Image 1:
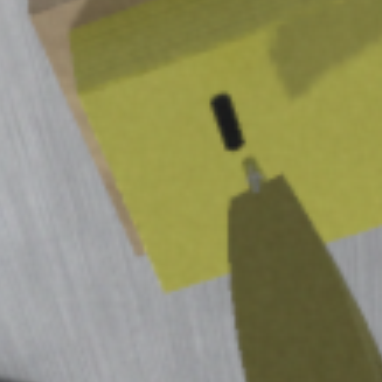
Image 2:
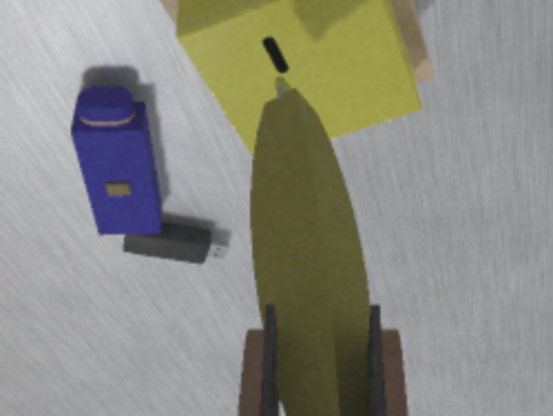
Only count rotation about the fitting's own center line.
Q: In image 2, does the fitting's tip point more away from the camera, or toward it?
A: Away

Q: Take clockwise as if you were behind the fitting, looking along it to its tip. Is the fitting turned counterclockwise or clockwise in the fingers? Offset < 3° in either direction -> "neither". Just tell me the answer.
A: Counterclockwise
